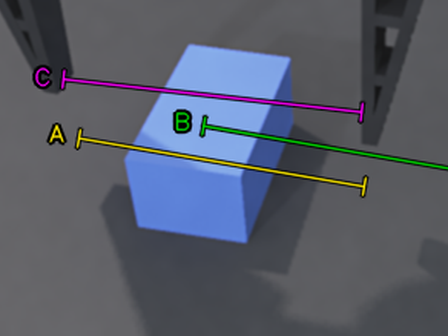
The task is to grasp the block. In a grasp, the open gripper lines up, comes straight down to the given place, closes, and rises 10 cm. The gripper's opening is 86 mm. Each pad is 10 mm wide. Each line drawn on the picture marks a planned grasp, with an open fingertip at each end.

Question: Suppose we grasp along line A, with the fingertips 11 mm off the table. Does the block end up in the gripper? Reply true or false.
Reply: true
